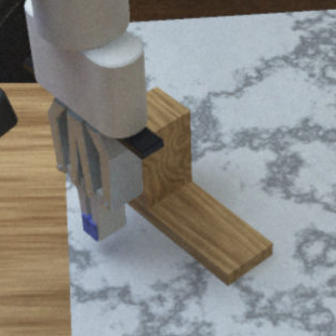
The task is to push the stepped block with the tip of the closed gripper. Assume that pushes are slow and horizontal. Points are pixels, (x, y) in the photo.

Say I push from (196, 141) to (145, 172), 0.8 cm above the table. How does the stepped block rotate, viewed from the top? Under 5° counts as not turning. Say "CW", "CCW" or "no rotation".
CCW
